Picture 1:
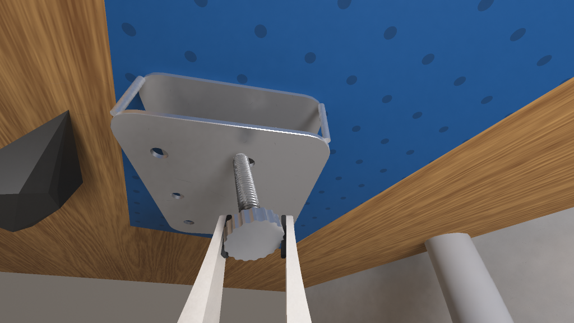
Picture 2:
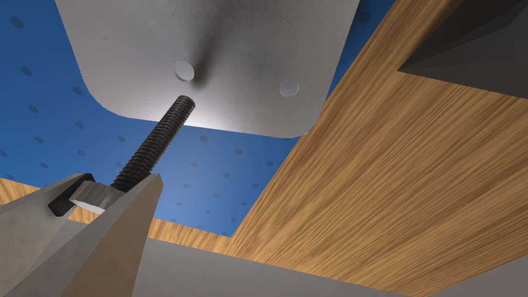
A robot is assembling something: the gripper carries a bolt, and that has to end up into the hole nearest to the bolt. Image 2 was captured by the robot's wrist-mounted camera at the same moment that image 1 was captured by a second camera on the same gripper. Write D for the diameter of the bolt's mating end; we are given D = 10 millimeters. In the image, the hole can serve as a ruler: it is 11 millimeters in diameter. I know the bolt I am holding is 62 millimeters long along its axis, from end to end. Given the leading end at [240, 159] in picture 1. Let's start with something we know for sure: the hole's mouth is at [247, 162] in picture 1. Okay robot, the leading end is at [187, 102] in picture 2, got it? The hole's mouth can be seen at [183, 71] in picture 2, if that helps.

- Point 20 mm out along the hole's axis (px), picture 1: [243, 187]
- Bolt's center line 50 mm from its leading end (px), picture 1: [251, 218]
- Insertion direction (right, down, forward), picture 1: [0.00, -0.78, 0.62]
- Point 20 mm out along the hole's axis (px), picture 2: [169, 83]
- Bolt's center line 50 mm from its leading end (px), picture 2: [127, 183]
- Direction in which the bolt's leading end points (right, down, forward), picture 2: [0.25, -0.78, 0.57]
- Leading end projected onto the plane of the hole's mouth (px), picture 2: [191, 96]
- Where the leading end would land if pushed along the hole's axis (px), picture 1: [242, 149]
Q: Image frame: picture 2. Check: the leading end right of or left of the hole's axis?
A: Right
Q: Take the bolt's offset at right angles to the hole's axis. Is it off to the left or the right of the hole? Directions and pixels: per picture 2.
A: right
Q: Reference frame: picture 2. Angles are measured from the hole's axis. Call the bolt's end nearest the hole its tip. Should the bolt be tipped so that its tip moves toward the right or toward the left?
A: Its tip should move toward the left.
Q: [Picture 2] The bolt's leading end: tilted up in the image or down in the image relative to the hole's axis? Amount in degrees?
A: Up, 18°
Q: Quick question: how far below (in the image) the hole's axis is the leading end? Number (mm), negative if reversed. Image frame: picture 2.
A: 13.6
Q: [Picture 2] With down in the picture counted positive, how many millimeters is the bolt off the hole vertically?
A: 13.6 mm
